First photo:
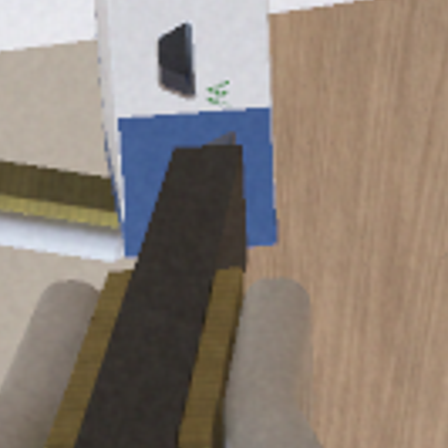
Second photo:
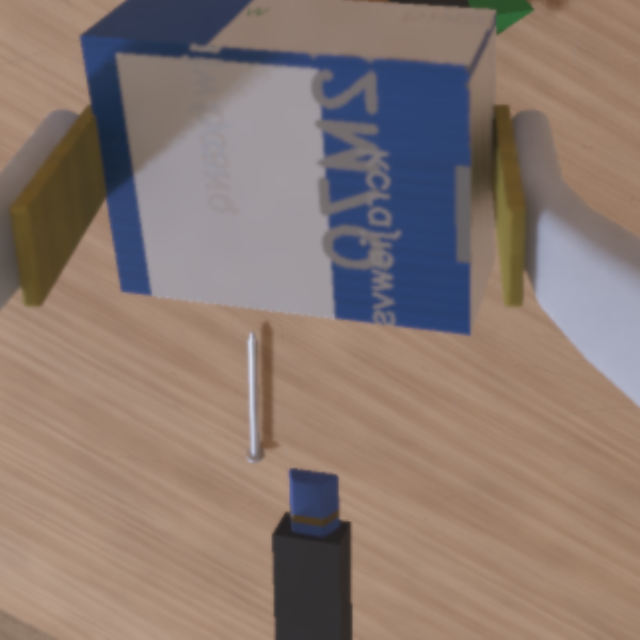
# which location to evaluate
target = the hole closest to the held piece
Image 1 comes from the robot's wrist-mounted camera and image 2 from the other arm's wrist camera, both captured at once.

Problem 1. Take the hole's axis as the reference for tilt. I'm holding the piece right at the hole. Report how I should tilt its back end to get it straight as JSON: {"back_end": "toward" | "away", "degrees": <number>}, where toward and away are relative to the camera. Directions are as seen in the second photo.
{"back_end": "away", "degrees": 11}

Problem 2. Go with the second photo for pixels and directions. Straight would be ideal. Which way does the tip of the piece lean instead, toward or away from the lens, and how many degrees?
Away from the lens, 11°

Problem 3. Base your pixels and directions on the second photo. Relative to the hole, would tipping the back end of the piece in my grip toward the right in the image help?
Yes

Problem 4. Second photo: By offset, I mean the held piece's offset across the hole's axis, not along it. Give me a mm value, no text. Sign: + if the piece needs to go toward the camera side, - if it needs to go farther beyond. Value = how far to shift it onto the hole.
0.7
